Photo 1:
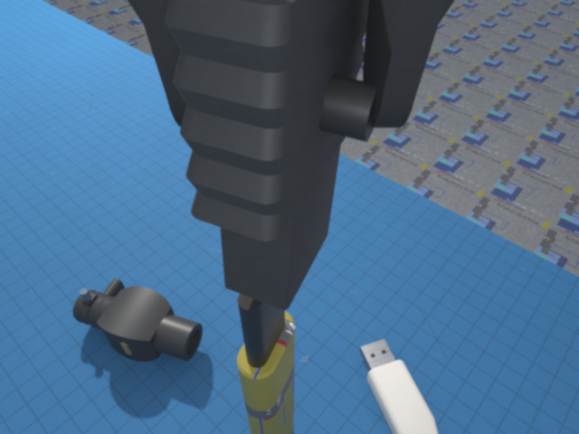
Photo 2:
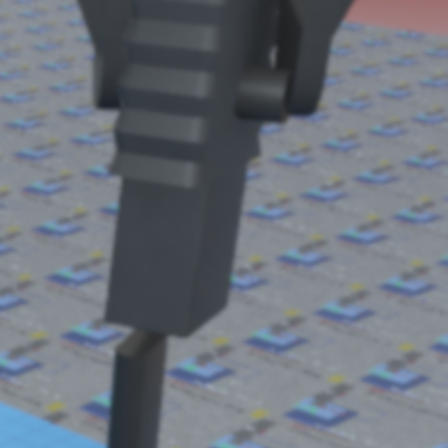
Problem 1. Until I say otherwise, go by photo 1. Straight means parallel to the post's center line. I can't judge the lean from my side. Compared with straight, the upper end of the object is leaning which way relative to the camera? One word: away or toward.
away
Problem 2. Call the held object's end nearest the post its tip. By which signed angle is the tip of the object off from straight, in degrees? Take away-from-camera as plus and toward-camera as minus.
-4°
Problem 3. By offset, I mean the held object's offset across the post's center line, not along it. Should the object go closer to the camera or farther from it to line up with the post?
Closer
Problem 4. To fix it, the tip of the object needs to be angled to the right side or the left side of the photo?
It needs to be angled to the right side.
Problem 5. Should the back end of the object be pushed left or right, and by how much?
Left, 3°
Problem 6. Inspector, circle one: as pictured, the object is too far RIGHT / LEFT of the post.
Right
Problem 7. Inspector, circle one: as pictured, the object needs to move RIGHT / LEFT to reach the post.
Left
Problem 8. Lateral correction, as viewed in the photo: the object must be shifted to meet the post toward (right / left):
Left
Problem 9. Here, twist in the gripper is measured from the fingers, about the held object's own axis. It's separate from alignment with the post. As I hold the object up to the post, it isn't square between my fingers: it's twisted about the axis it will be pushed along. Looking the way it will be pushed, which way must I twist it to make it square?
Counterclockwise
